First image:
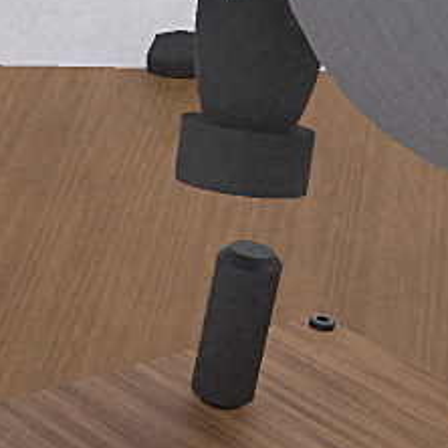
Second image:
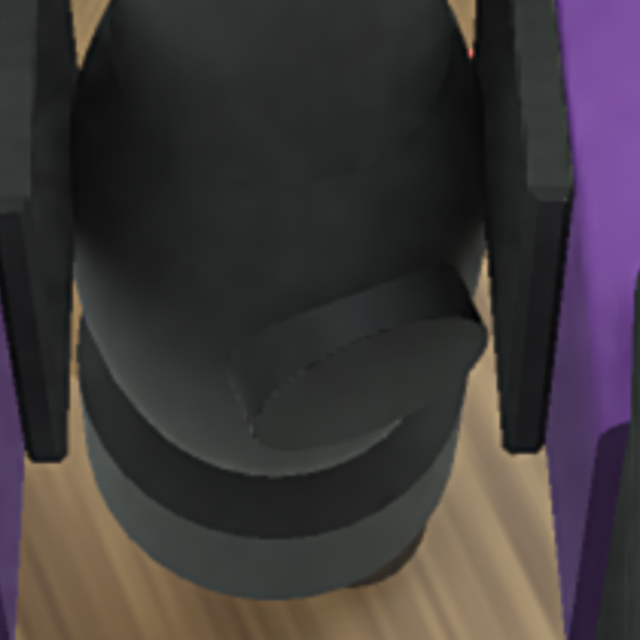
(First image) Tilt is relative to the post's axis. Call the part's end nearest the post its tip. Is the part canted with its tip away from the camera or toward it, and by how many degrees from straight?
Tip toward the camera, 8.9°

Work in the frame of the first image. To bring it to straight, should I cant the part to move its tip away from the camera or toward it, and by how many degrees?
Tip away from the camera, 8.9°

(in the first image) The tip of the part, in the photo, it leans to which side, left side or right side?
right

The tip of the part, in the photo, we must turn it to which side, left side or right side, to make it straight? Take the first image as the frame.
left

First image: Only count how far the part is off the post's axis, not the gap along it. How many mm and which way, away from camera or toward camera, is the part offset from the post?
5.0 mm toward the camera.

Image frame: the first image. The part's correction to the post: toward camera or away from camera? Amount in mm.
Away from camera, 5.0 mm.

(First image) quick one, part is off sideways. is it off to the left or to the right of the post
to the left

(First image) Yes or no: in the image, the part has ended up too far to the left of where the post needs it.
Yes

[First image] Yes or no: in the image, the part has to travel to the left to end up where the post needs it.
No
